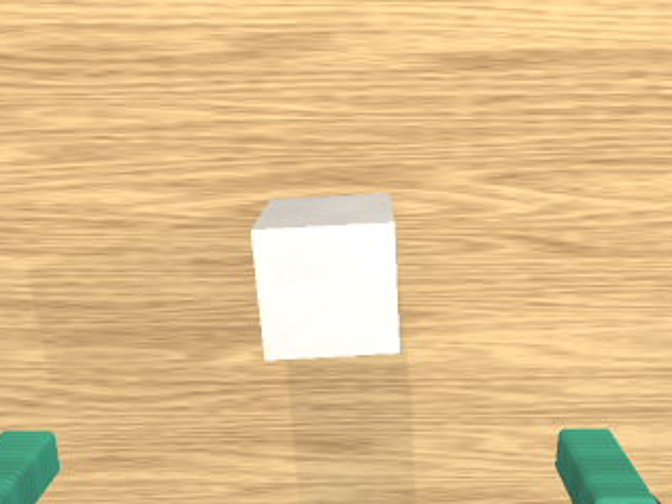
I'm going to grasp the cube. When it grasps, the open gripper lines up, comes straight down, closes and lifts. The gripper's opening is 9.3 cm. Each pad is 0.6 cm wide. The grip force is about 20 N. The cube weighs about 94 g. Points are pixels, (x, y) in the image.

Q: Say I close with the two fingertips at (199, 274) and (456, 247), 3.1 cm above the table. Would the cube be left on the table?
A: No.
